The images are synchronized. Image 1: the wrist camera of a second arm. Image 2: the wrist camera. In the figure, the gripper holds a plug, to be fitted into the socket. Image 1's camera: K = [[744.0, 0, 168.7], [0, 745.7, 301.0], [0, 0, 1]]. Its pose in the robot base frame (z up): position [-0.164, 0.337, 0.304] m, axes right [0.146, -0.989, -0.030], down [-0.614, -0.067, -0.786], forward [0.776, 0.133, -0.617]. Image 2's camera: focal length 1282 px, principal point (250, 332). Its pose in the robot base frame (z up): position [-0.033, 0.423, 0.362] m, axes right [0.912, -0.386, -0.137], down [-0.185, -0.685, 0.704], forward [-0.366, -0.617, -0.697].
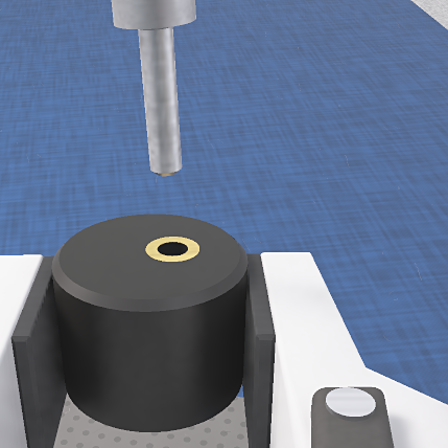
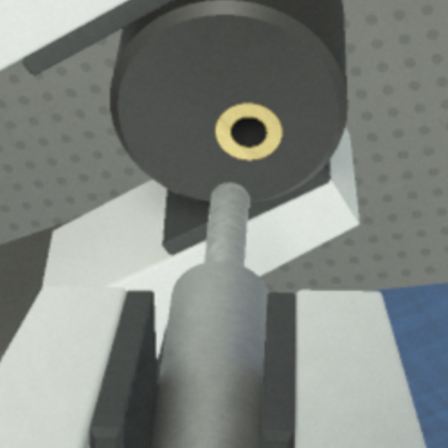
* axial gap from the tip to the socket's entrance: 11.6 mm
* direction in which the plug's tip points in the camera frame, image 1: [0.07, 0.86, 0.50]
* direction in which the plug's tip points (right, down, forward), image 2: [0.04, -0.63, 0.78]
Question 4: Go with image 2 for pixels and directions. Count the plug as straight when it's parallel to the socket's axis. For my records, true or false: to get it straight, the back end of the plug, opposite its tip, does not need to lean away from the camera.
False
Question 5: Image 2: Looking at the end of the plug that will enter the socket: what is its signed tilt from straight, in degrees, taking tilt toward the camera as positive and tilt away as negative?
-3°
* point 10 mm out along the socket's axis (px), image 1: (171, 179)
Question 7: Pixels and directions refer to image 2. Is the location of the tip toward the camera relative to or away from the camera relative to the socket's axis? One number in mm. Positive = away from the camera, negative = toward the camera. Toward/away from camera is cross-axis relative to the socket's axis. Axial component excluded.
0.3
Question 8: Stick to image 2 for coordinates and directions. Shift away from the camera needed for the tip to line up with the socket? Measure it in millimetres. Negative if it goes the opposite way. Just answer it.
-0.3
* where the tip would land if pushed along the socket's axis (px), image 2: (235, 133)
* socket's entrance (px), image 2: (248, 131)
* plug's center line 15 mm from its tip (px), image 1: (157, 48)
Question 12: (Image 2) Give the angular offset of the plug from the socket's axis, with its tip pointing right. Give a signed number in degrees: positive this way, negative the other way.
0
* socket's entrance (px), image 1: (172, 249)
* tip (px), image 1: (166, 172)
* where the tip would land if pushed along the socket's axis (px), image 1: (168, 254)
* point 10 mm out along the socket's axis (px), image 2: (245, 185)
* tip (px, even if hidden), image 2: (230, 196)
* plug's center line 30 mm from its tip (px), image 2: (213, 386)
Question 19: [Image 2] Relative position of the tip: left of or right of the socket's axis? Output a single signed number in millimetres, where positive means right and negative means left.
-1.5
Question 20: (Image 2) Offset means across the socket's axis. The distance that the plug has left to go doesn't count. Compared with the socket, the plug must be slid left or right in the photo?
Right
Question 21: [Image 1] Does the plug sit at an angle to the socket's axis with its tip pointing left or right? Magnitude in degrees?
right, 3 degrees
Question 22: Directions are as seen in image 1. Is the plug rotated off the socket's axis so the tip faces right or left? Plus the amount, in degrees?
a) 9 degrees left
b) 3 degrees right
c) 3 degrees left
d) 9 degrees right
b
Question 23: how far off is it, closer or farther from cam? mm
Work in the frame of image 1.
closer, 1.4 mm
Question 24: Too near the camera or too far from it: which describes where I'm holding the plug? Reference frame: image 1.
Too near the camera.
